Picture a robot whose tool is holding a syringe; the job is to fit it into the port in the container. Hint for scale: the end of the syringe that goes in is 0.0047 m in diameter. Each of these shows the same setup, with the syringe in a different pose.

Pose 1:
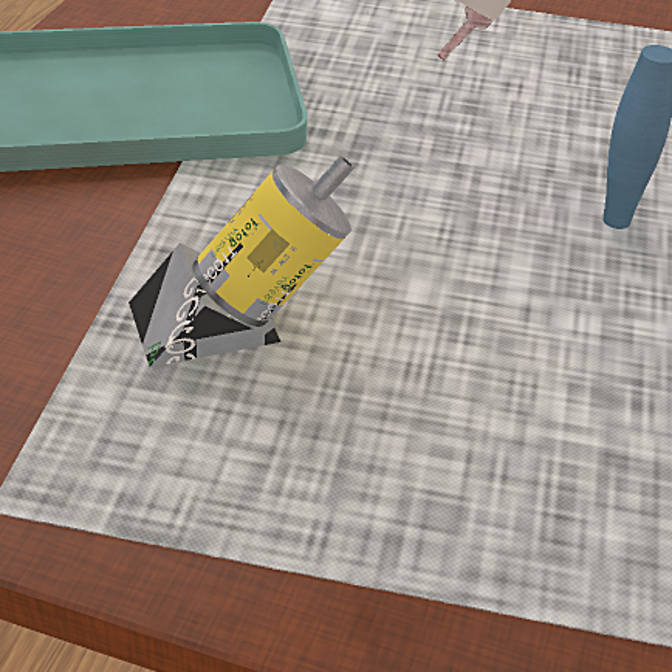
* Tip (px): (440, 57)

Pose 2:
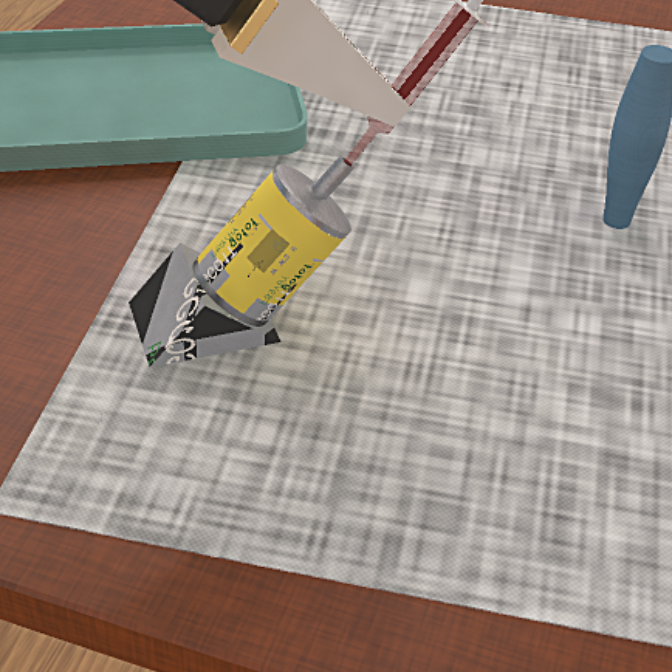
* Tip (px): (347, 162)

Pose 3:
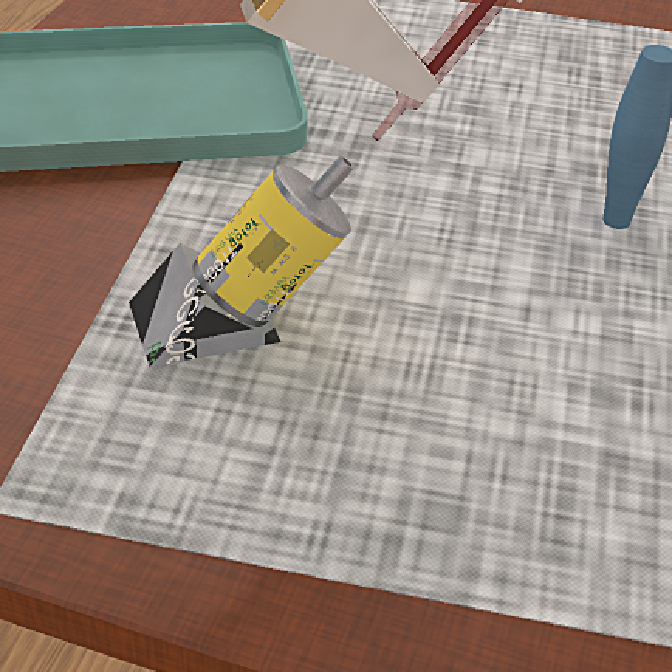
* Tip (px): (374, 138)

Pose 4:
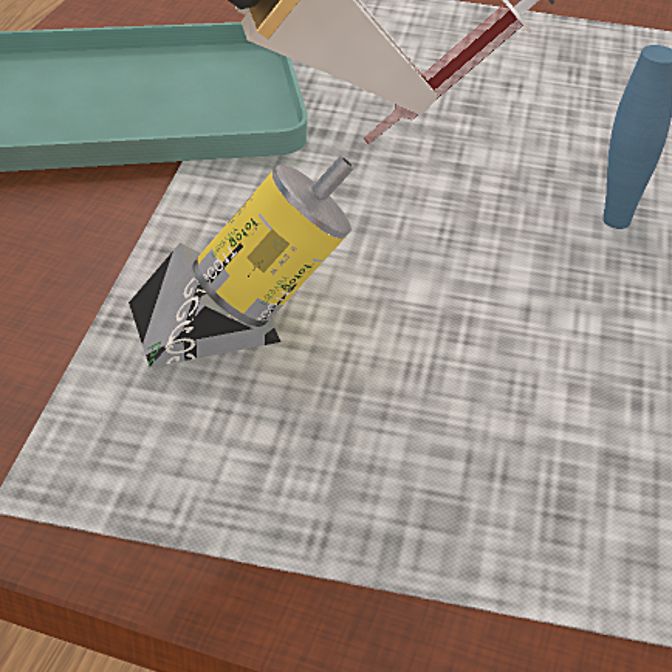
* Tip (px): (366, 141)

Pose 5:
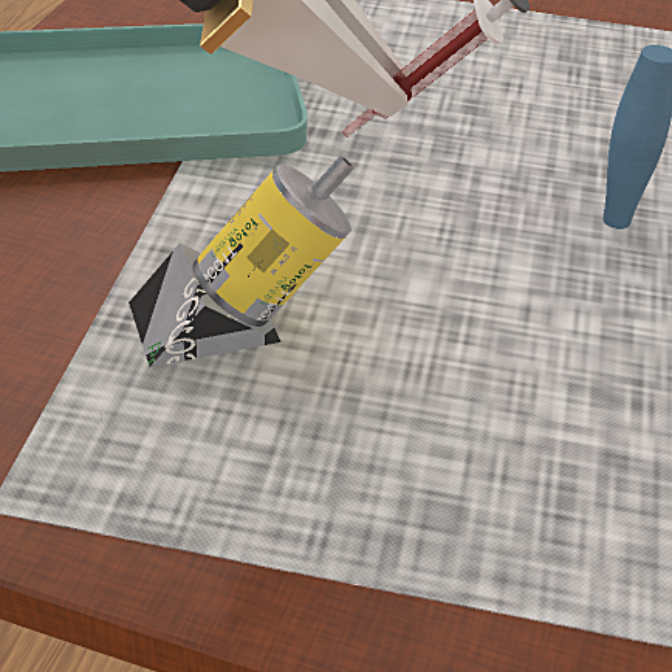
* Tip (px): (344, 134)

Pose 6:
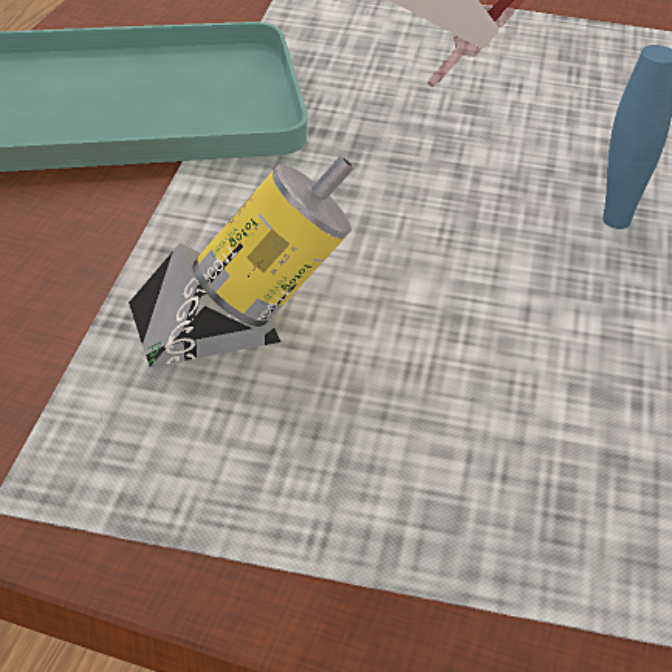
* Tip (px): (430, 84)

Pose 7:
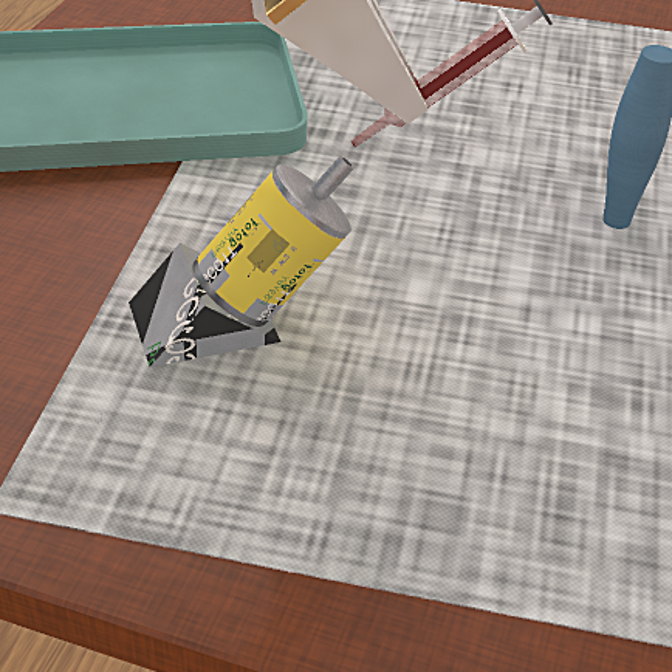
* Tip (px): (353, 143)

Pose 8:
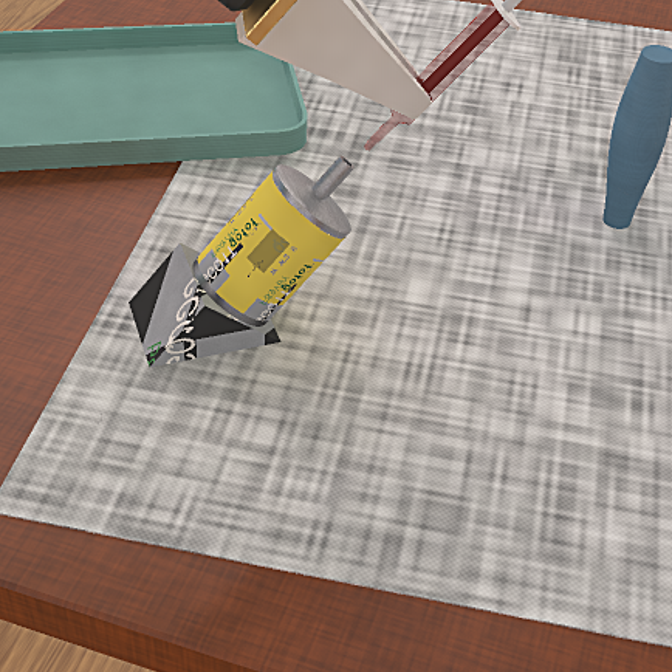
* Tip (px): (366, 148)
